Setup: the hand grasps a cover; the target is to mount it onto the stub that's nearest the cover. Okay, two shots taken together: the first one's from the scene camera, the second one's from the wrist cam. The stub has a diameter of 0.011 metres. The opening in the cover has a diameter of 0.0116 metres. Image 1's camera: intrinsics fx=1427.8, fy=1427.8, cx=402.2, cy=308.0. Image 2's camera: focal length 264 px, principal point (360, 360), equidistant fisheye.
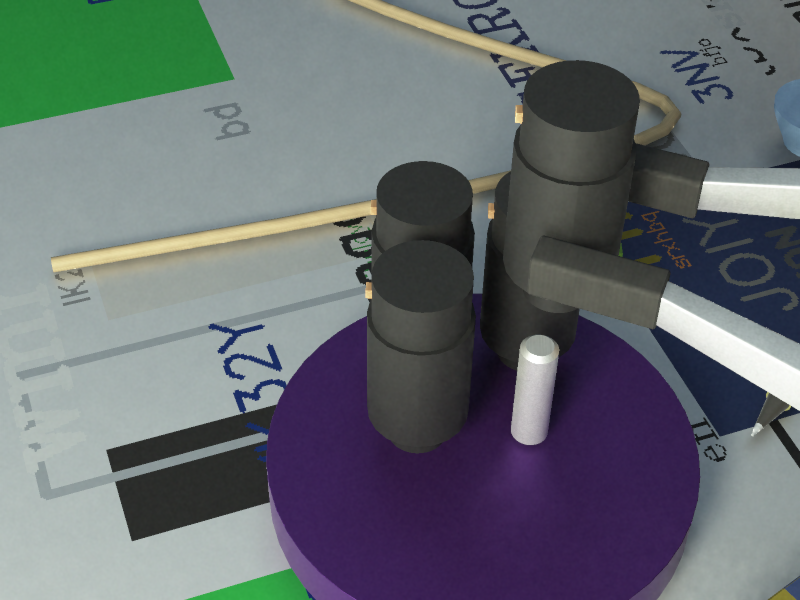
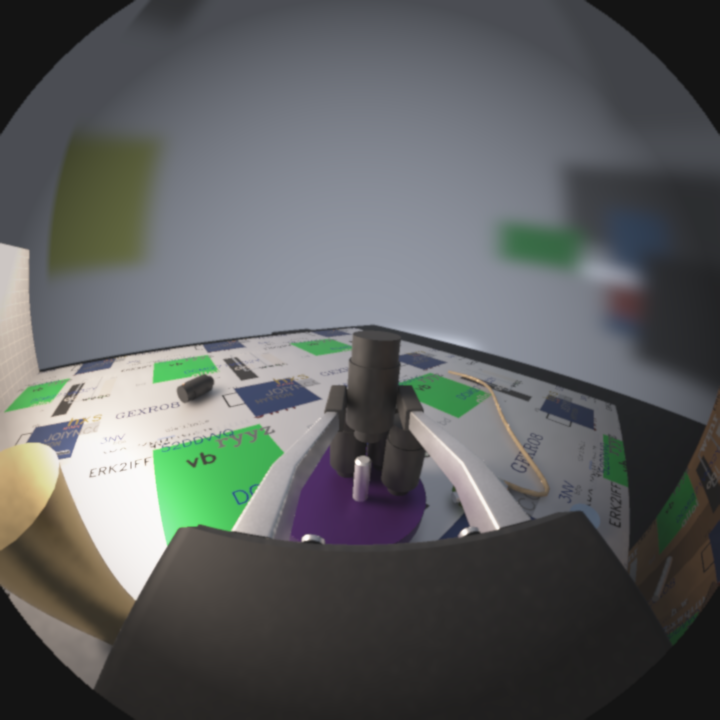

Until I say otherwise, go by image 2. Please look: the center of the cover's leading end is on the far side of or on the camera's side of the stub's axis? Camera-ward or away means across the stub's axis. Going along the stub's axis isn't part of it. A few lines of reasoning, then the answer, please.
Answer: Image 2: bottom at (368, 435), stub at (363, 459)
Image 1: bottom at (555, 289), stub at (540, 345)
Let g be the gap along the axis, d the offset away from image 2's camera, and s the offset to the right in image 2
s ≈ 1.8 mm
In image 2 it looks 15.8 mm out along the axis: 0.79 g + 0.62 d = 15.8
In image 1 it looks 2.3 mm across the axis (right is positive): -0.96 d + 0.28 s = 2.3
Solving: g = 21.5 mm, d = -1.9 mm
So: Camera's side

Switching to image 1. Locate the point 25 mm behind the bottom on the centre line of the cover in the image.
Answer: (565, 220)

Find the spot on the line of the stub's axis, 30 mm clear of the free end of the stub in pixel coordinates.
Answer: (549, 268)

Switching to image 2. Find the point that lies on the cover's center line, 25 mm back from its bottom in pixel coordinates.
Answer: (371, 400)

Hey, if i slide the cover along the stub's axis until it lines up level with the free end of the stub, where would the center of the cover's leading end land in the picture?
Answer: (366, 461)

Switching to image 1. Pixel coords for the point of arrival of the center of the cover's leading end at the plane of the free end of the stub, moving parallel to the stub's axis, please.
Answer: (548, 343)
